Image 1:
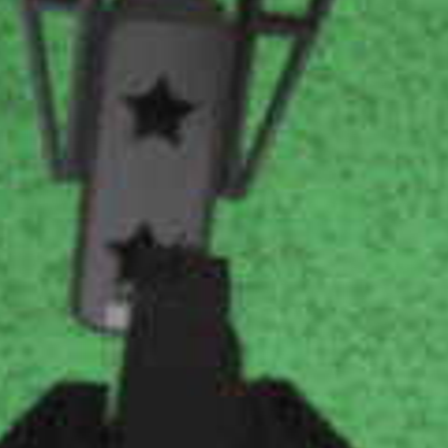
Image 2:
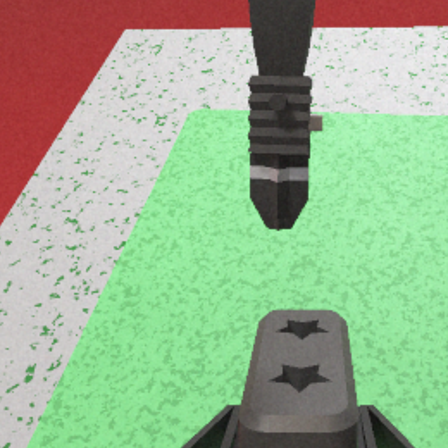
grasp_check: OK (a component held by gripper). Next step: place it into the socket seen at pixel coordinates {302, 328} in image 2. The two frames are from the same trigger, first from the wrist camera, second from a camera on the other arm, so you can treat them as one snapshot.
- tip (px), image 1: (179,257)
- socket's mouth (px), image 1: (141,258)
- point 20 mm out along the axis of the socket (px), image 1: (136,310)
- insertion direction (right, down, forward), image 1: [-0.04, -0.14, 0.99]
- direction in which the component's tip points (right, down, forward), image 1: [-0.03, -0.14, 0.99]
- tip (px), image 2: (279,227)
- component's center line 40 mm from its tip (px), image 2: (283,9)
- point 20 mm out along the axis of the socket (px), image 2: (303,234)
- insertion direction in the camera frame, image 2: [-0.02, 0.99, 0.16]
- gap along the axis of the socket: 24 mm
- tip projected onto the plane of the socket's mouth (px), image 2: (278,346)
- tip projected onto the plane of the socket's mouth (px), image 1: (180,201)
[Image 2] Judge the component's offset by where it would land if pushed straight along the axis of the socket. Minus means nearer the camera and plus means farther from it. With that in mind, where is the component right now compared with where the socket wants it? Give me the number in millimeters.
-9 mm
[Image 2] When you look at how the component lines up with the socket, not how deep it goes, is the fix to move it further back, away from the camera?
Yes
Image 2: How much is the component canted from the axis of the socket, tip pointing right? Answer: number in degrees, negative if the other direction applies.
-0.6
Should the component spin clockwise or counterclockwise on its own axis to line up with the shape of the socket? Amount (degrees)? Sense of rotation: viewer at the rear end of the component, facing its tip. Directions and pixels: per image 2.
counterclockwise, 1.9°
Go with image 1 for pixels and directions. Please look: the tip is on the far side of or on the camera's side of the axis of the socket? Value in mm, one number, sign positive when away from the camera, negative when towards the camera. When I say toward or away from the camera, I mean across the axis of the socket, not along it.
-9
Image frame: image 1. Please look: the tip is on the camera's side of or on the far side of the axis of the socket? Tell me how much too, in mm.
camera's side, 9 mm
